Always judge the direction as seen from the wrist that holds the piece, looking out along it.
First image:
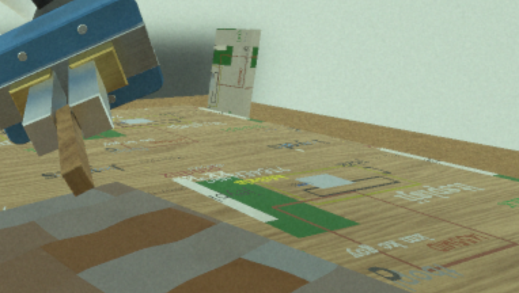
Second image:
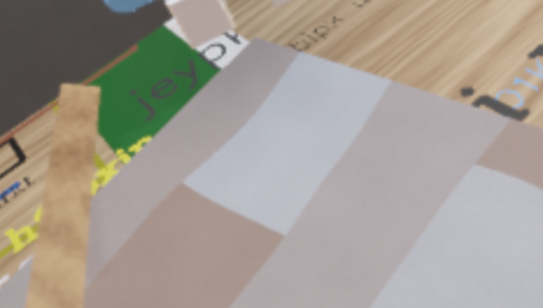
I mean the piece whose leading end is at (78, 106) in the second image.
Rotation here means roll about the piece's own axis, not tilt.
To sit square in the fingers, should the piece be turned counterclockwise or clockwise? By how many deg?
Counterclockwise, 6°
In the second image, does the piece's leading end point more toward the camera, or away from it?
Away
